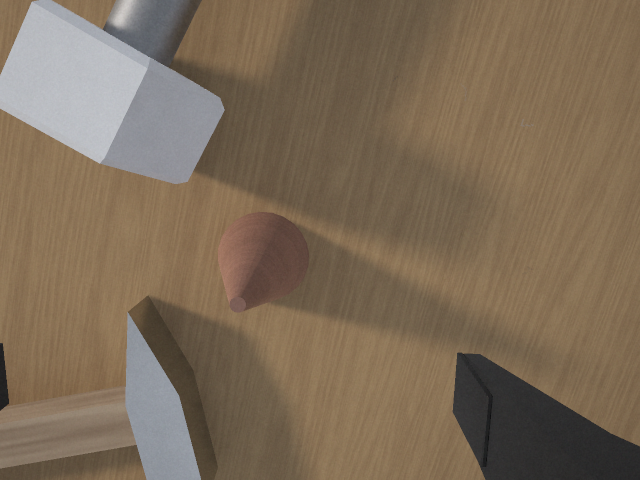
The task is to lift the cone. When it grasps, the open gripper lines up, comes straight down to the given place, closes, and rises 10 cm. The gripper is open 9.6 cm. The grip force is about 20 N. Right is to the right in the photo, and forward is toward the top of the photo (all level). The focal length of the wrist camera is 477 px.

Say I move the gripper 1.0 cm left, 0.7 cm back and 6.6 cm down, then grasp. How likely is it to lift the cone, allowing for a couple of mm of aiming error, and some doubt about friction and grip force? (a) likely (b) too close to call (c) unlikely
b

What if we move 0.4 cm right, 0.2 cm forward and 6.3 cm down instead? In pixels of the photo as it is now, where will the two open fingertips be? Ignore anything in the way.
(134, 285) and (414, 291)

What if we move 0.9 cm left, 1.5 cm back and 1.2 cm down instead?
(10, 407) and (402, 414)

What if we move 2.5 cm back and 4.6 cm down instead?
(109, 381) and (410, 387)
